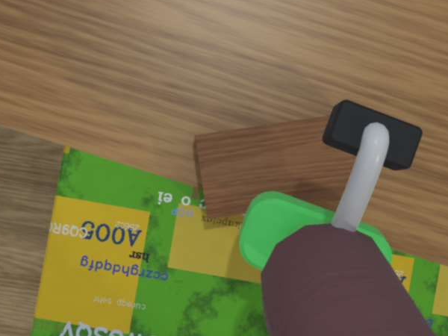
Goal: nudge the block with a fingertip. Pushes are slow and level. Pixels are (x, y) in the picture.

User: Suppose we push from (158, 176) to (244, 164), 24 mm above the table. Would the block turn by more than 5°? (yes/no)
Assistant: no
